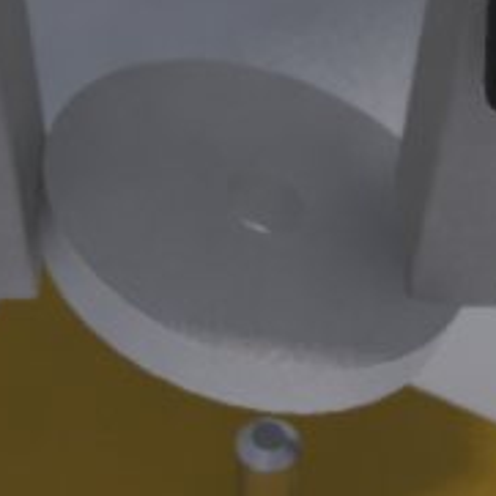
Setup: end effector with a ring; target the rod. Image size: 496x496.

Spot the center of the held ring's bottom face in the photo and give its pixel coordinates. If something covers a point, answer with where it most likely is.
[247, 250]

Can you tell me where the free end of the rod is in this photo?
[268, 436]

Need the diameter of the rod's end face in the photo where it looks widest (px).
35

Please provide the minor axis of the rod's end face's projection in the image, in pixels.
29

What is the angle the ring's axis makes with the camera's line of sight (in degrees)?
51

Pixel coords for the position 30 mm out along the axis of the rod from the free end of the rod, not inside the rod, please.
[286, 212]

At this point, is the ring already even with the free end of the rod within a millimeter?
No

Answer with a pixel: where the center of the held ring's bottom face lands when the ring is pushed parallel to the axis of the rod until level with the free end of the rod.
[241, 400]

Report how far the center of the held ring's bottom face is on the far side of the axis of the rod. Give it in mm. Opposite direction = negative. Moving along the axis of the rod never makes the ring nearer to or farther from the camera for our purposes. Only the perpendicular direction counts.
4.1

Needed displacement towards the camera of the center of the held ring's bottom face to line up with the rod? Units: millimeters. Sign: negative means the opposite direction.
4.1

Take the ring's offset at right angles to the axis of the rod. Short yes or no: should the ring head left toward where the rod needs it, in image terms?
No

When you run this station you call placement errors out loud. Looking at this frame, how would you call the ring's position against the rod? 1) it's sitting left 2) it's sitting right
1

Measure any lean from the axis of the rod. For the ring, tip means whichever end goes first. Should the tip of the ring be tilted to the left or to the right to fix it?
The tip should be tilted to the right.

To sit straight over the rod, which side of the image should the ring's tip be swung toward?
Right

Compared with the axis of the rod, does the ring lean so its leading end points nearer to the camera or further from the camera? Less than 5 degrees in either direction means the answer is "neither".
Nearer

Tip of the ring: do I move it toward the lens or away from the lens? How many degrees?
Away from the lens, 7°
